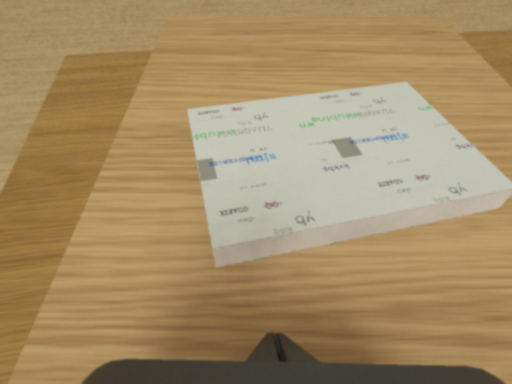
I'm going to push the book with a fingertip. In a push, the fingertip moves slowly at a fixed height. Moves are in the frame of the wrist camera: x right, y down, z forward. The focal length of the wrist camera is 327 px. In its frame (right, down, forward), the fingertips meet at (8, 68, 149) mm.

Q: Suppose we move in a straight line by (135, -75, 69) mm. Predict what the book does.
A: It slides, and turns counterclockwise by about 10° (seen from above).

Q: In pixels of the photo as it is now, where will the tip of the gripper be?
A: (469, 182)

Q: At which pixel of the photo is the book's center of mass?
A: (331, 155)

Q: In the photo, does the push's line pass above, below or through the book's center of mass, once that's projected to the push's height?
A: Below it

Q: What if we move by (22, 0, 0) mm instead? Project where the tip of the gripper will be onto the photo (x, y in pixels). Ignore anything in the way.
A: (323, 340)

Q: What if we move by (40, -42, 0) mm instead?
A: (361, 249)
